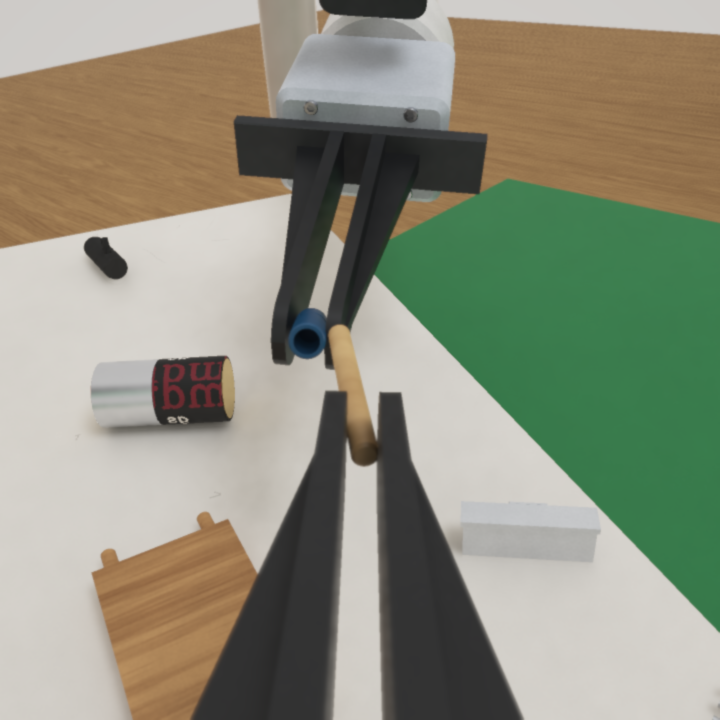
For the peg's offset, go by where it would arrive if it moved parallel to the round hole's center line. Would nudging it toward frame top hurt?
Yes
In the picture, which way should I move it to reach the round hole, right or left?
left
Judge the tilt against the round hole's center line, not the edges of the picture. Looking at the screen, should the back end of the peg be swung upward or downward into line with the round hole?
upward
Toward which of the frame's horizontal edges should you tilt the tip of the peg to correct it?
Toward the bottom edge
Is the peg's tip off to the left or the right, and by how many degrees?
The left, 6°
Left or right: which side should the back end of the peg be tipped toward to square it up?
Left
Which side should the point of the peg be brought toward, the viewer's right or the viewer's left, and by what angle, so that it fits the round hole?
The viewer's right, 6°
